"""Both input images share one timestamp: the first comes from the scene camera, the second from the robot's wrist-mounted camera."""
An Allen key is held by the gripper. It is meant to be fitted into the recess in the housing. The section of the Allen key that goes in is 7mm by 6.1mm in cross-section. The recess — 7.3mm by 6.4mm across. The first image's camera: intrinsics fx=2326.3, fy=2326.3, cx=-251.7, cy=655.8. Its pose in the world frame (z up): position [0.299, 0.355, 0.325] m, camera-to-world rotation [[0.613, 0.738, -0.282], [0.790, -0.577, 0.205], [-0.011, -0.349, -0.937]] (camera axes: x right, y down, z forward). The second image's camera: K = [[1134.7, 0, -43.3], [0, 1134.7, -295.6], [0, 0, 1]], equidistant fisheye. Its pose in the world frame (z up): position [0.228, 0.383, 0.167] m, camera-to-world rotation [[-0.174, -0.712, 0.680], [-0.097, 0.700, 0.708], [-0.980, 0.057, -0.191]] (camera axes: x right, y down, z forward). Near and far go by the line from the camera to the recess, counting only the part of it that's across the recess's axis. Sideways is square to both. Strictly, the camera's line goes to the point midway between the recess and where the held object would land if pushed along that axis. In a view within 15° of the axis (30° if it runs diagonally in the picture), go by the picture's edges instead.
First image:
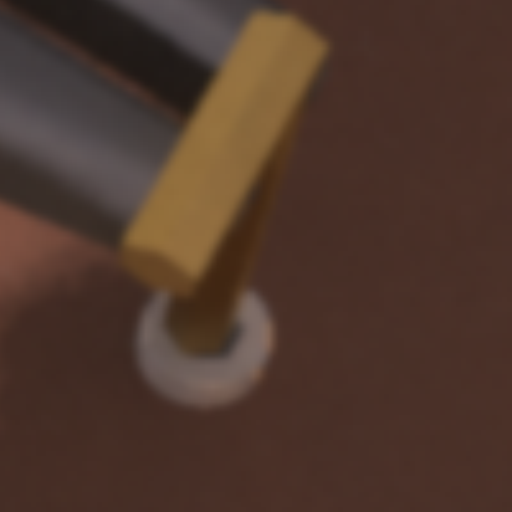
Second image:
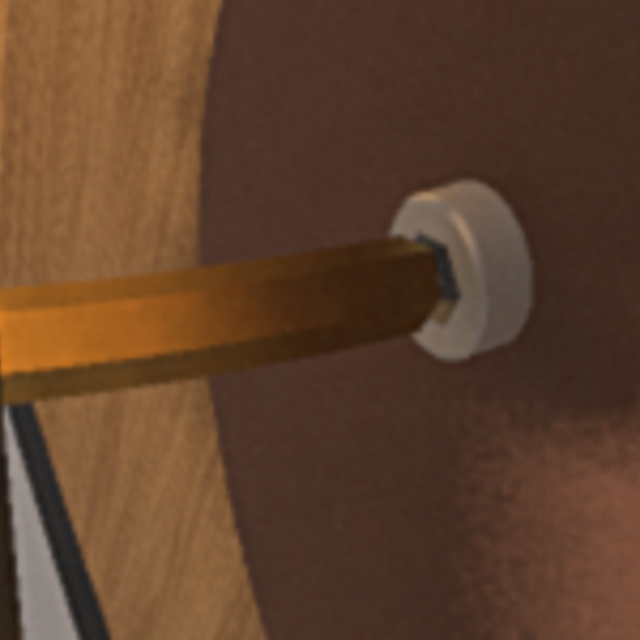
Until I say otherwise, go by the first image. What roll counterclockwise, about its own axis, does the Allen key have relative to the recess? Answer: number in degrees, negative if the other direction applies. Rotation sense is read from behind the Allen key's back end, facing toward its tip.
0
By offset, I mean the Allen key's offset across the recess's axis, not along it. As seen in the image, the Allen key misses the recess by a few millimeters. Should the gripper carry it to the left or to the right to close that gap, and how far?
To the right, 0.9 mm
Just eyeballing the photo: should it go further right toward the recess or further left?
It should go further right.
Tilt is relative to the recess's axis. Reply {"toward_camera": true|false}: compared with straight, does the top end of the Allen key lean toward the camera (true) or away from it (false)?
{"toward_camera": true}
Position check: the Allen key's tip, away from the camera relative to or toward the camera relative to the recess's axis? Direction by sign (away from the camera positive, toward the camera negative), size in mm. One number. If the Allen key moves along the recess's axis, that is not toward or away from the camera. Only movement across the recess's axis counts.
-1.4
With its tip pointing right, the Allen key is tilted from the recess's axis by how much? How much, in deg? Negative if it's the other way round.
2
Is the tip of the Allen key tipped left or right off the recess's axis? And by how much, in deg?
right, 2°
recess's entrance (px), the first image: [207, 328]
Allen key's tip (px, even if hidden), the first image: [198, 326]
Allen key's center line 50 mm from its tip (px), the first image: [266, 78]
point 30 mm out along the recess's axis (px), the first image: [269, 158]
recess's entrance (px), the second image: [431, 279]
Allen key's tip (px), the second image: [415, 282]
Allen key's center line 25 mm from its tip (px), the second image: [68, 339]
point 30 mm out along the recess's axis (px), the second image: [9, 380]
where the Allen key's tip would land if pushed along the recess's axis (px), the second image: [442, 273]
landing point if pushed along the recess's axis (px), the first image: [194, 337]
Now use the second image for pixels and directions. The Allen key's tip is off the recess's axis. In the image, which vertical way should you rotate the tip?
Up
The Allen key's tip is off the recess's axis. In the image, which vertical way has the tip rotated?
Down
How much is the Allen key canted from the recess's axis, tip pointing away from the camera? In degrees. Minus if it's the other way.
7
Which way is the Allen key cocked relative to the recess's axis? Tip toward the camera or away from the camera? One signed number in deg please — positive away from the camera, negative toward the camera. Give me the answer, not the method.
7
